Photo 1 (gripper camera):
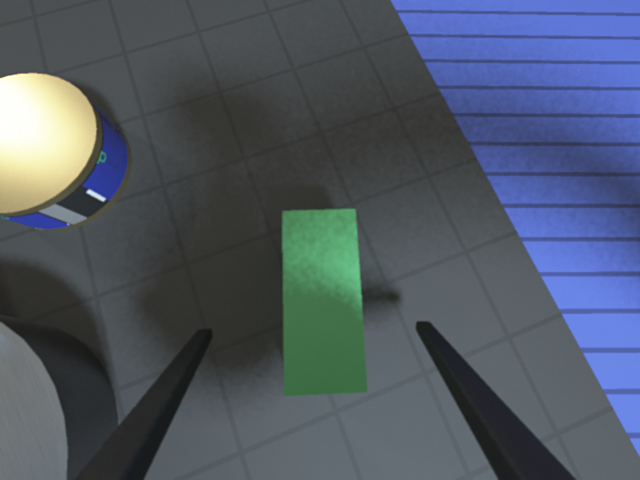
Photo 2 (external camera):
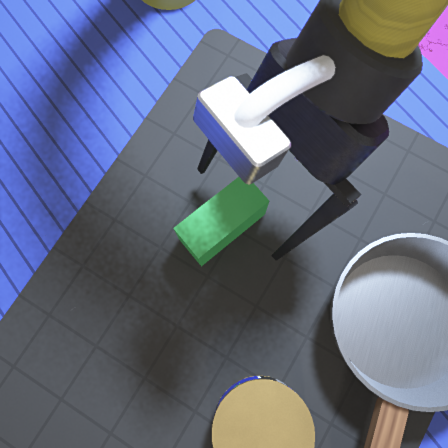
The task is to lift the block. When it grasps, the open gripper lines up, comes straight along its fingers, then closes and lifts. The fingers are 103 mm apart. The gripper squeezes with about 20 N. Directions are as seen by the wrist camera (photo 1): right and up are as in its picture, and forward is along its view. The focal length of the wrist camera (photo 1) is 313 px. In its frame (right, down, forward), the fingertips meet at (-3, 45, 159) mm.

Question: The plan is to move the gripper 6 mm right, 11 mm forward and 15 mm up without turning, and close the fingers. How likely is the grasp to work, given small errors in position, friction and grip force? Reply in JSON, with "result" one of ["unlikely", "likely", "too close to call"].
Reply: {"result": "likely"}
